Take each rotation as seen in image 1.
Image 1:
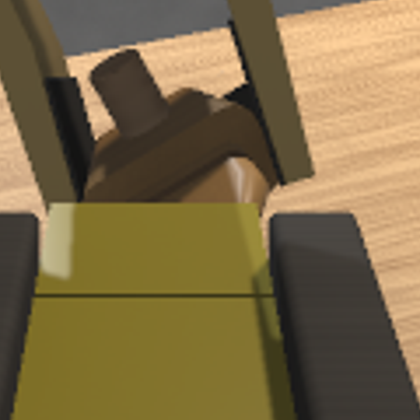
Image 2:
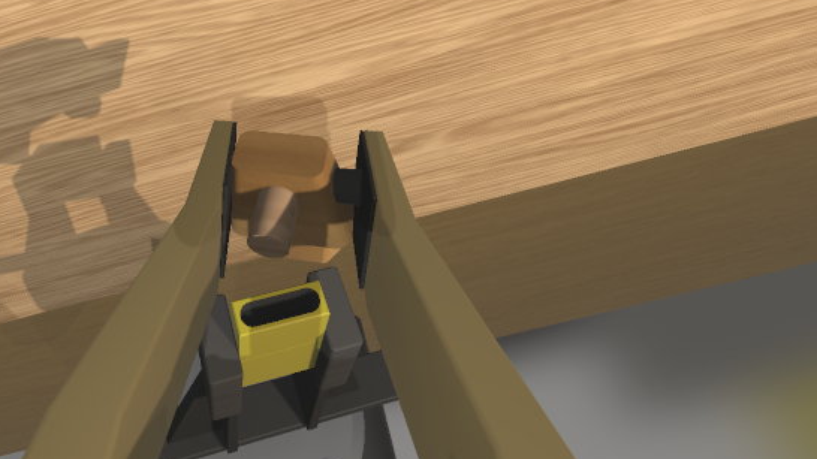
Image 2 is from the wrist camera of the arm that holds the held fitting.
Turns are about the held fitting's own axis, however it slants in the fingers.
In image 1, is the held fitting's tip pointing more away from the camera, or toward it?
toward
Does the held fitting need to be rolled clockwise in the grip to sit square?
yes
